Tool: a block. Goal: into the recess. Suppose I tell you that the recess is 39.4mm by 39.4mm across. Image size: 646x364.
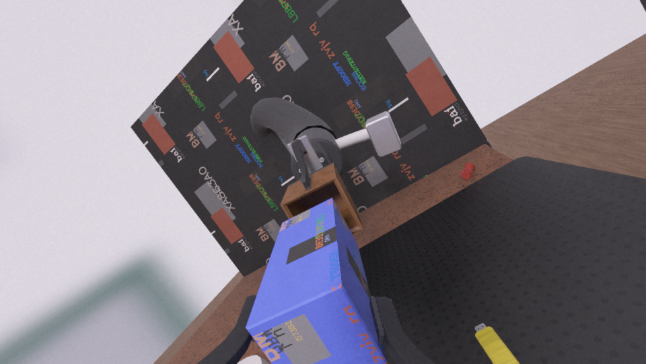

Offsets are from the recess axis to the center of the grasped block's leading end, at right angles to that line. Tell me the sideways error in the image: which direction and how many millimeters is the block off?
Left, 1 mm
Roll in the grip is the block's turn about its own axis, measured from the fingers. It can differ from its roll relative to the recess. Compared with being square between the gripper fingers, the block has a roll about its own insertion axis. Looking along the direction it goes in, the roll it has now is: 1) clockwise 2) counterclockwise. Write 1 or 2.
2
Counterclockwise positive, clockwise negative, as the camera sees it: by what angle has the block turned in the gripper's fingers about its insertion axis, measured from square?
29°
